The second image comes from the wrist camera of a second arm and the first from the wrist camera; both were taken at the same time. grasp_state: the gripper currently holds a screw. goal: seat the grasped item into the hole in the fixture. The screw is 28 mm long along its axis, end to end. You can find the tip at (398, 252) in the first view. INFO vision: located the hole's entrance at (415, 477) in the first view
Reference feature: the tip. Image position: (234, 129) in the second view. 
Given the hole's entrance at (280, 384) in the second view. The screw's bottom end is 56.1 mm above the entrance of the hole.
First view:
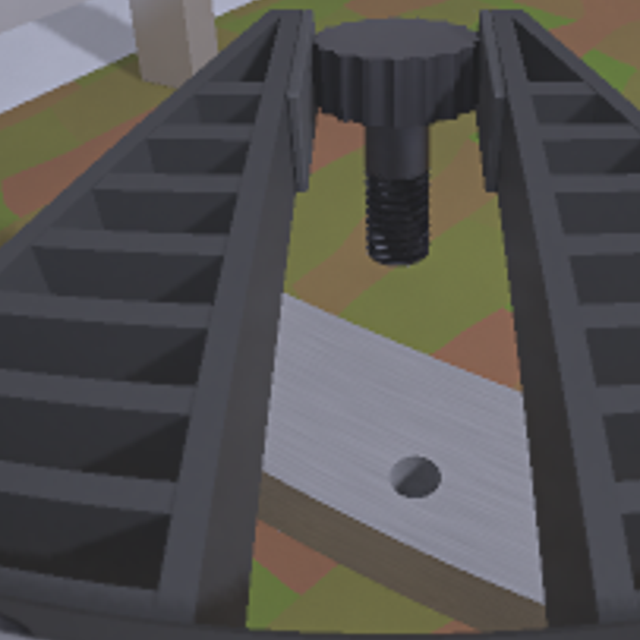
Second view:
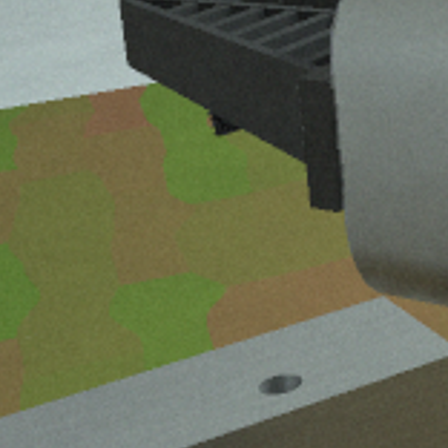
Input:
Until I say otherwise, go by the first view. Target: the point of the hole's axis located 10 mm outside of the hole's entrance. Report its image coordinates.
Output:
(416, 446)
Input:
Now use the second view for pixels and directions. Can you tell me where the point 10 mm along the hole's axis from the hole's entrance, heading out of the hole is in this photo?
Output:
(272, 340)
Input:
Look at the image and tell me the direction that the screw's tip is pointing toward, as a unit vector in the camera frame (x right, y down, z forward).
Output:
[0.29, 0.94, 0.19]
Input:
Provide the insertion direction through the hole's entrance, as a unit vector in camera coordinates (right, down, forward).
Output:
[0.08, 0.95, 0.30]
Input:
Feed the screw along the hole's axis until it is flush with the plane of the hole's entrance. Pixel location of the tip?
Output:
(277, 392)
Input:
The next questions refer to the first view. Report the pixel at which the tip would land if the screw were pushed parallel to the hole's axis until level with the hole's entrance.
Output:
(398, 485)
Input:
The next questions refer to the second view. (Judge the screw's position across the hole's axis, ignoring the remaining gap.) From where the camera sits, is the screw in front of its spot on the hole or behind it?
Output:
in front
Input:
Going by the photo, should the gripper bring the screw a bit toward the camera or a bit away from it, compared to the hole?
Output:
A bit away from the camera, 3 mm.
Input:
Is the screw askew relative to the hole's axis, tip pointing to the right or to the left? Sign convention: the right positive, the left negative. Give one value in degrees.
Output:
10
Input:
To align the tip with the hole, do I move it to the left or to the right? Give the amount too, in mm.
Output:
Right, 1 mm
